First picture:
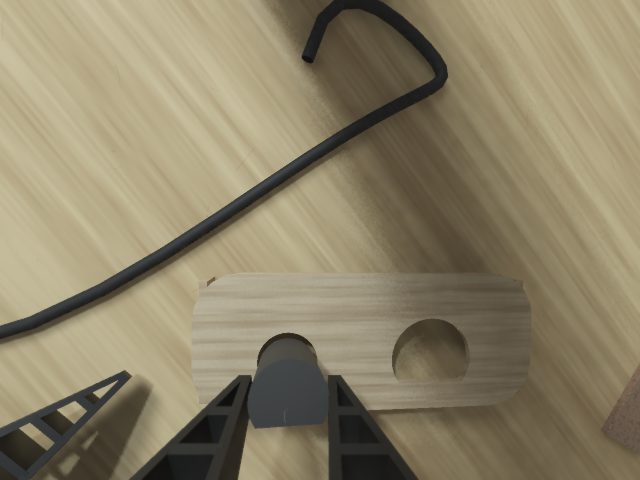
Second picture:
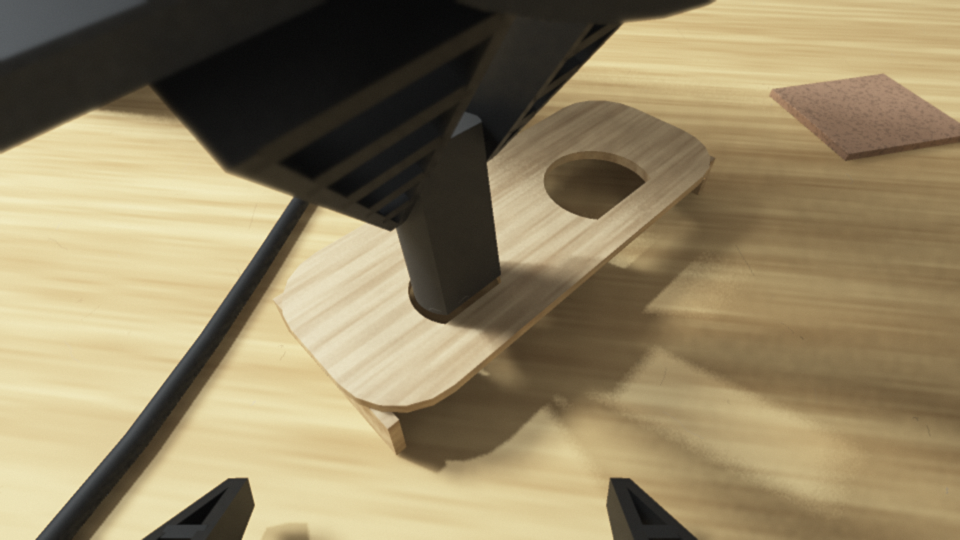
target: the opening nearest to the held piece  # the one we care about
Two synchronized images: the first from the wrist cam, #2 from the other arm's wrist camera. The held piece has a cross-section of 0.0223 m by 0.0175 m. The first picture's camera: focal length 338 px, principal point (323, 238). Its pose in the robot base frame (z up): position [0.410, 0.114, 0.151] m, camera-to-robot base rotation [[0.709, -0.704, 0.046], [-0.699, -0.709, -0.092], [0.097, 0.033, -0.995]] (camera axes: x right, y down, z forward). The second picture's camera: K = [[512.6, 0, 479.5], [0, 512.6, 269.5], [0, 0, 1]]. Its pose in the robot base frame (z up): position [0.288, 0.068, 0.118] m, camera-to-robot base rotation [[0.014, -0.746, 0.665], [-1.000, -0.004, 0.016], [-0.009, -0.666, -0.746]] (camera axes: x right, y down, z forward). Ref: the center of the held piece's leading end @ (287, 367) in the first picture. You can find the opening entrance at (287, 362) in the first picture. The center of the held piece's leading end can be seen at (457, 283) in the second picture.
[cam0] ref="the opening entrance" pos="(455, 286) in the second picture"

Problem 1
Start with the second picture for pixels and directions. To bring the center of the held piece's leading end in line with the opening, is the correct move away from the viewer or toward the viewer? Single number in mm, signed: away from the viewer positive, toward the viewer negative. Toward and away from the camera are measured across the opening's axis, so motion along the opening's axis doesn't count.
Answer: 0.9
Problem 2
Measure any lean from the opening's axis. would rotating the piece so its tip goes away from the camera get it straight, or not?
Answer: yes
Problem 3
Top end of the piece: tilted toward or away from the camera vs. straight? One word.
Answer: away
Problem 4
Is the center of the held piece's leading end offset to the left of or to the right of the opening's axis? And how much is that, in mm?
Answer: Right, 0.8 mm
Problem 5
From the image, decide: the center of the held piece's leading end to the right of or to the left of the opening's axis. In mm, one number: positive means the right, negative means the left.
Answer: 0.8
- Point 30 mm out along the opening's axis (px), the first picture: (286, 401)
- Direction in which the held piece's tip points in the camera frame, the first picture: [-0.12, 0.15, 0.98]
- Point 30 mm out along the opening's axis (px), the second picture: (448, 195)
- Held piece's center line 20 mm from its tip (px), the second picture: (444, 217)
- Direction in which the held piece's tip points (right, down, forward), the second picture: [0.12, 0.76, 0.64]
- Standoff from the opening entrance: 2.2 mm
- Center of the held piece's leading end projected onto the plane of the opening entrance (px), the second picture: (458, 289)
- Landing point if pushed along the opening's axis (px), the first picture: (287, 365)
